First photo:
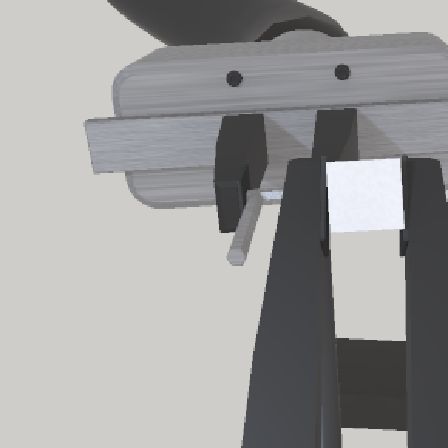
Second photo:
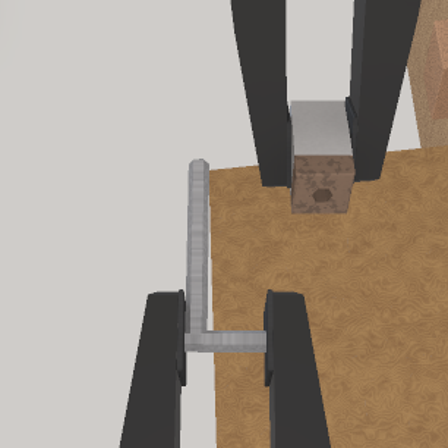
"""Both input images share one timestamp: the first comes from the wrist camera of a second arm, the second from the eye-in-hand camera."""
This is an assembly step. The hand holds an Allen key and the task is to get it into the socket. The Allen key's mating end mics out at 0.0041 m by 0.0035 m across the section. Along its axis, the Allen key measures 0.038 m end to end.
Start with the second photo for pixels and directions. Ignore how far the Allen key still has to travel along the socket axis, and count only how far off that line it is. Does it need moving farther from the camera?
Yes.

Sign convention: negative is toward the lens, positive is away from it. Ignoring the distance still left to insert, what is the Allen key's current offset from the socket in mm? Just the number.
-12.4

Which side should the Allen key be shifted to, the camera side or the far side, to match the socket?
The far side, 12.4 mm.

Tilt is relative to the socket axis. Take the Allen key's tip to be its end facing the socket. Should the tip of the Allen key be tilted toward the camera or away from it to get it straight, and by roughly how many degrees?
Away from the camera, 19°

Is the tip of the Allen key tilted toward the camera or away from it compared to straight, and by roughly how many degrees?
Toward the camera, 19°

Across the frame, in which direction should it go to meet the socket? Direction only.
right

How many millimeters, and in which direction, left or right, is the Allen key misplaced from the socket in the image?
24.6 mm, left
